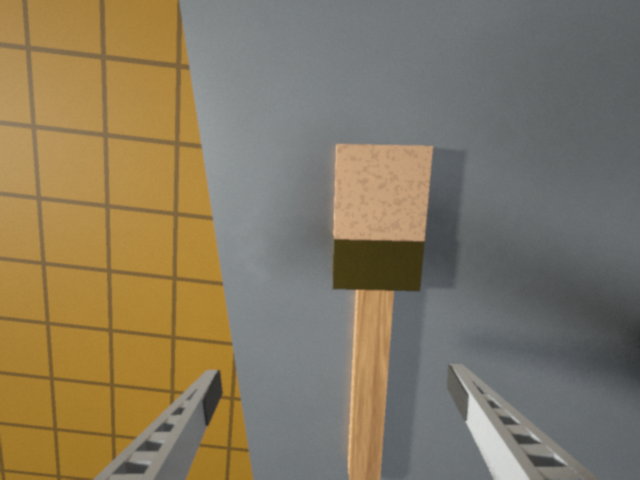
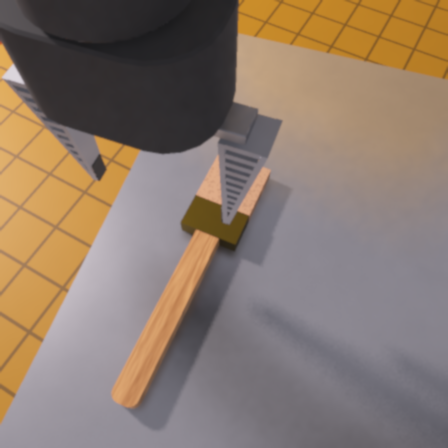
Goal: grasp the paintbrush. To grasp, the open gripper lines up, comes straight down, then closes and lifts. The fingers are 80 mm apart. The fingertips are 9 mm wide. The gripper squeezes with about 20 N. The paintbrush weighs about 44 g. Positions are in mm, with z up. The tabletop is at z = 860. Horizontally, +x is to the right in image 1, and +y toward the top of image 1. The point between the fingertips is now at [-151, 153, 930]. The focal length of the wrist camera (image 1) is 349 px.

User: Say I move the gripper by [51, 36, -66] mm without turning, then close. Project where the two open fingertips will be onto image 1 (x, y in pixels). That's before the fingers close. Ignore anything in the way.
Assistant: [353, 241] and [510, 235]

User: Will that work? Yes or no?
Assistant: No

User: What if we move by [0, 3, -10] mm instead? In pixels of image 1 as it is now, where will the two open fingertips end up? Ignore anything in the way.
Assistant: [229, 358] and [438, 352]
